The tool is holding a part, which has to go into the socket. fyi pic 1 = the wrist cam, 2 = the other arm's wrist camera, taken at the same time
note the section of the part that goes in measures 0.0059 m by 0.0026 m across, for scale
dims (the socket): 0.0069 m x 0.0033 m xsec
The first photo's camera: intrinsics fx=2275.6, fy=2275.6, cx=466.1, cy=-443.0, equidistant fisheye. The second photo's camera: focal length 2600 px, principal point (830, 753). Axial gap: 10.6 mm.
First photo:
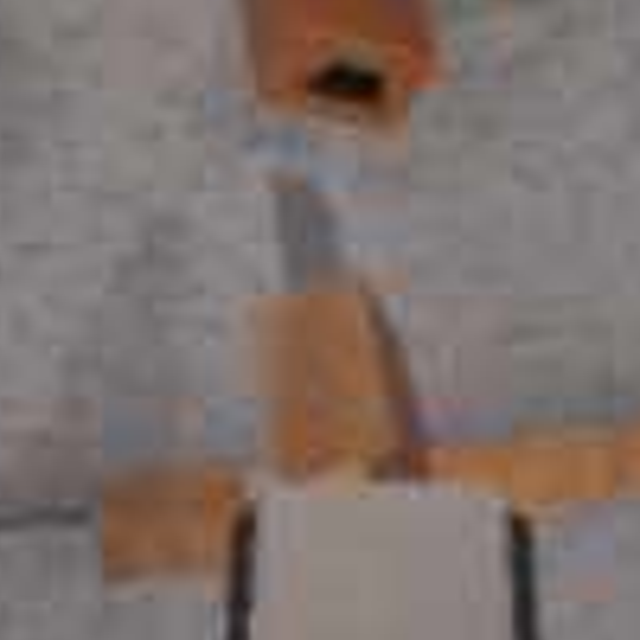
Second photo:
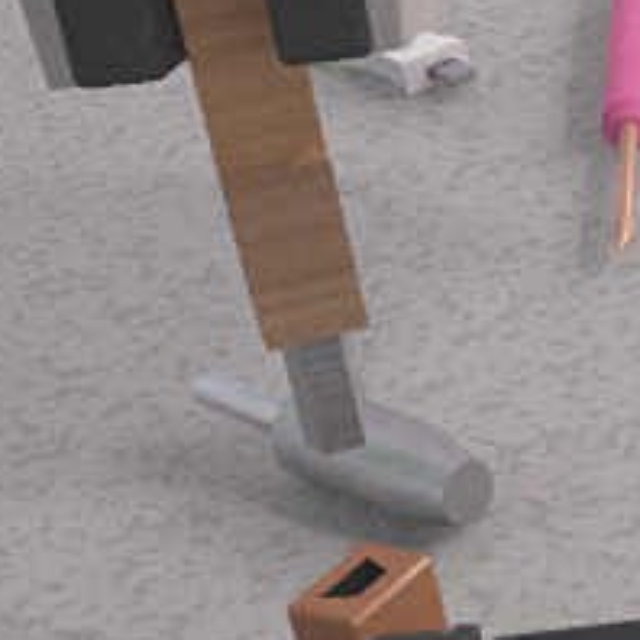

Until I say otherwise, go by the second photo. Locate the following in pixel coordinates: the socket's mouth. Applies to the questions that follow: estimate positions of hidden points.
(358, 580)
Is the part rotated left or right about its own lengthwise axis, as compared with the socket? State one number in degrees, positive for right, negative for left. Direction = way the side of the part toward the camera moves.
-42
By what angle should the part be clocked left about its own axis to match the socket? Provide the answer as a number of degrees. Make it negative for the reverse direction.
-42
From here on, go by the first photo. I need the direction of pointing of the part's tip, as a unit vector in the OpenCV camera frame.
[-0.18, -0.50, 0.85]
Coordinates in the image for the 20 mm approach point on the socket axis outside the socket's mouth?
(401, 294)
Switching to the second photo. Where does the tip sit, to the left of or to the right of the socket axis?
Right
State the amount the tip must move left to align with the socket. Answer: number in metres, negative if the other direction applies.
0.0018
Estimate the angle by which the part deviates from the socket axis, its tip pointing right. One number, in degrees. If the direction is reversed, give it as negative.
-1
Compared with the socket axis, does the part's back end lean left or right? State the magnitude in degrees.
1 deg right
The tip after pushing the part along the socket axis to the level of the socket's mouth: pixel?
(371, 549)
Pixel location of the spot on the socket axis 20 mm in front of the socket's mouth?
(301, 376)
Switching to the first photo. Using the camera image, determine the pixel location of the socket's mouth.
(349, 84)
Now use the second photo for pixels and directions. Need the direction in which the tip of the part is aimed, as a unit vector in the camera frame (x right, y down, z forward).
[0.11, 0.81, 0.58]
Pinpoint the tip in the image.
(342, 444)
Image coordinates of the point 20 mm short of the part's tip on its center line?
(288, 227)
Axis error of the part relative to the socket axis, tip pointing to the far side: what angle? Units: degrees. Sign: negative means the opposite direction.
-1
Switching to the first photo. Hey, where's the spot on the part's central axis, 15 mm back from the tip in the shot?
(335, 365)
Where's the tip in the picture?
(303, 196)
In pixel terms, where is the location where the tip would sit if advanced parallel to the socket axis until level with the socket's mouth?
(280, 89)
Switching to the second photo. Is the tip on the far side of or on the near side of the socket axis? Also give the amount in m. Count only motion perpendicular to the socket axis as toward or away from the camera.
0.0046 m to the far side
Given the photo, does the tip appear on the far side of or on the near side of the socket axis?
Far side
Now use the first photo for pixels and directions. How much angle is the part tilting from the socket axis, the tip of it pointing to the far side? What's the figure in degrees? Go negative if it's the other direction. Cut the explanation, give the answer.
1
